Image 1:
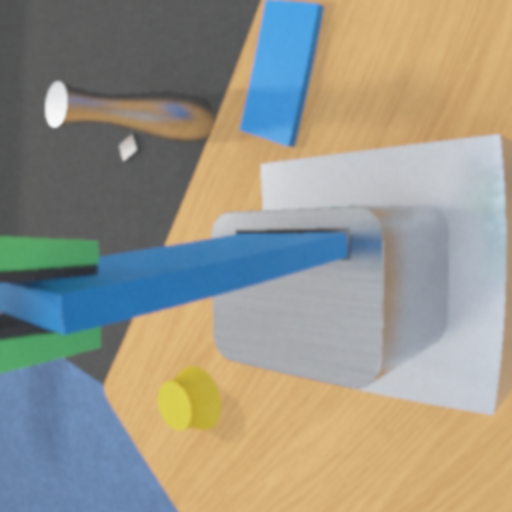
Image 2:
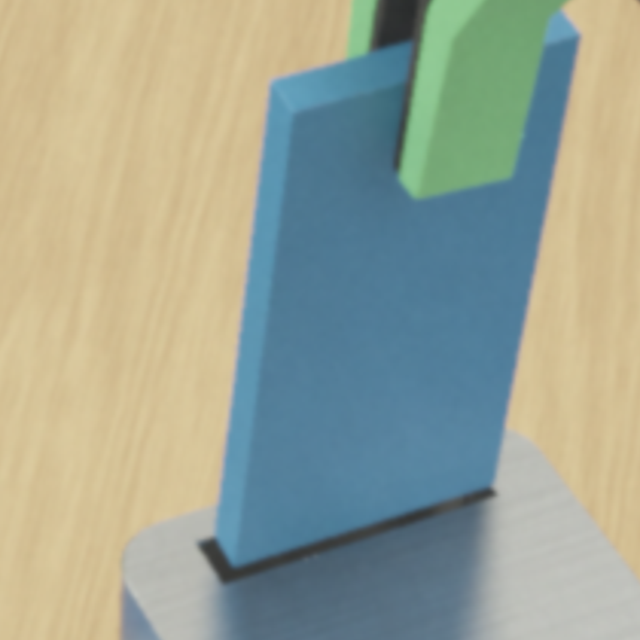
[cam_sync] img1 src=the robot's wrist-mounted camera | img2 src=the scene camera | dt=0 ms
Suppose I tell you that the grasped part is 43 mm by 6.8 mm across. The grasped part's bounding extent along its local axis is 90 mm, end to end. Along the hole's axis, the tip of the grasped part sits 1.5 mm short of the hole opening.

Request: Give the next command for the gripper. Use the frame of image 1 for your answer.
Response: Tilt the grasped part's back end 4° up in the image, pivoting on its tip. Shift the grasped part 1.1 mm away from the camera. Then slide it straight in.
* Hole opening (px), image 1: [288, 243]
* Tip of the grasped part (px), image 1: [287, 244]
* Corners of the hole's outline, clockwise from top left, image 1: [235, 230], [349, 228], [349, 259], [236, 256]
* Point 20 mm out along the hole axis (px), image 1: [246, 248]
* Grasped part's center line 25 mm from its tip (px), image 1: [234, 256]
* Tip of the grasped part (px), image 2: [355, 509]
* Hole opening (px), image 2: [348, 518]
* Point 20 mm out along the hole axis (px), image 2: [357, 420]
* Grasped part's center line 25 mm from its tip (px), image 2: [374, 393]
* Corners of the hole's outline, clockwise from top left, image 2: [197, 543], [467, 456], [496, 494], [223, 583]
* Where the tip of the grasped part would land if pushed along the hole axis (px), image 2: [354, 516]
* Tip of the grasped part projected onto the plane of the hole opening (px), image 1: [290, 244]

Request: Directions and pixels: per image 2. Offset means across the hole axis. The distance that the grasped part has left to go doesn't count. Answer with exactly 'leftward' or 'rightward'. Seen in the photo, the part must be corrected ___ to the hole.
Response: leftward

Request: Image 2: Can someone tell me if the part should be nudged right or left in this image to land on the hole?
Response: It should be nudged left.
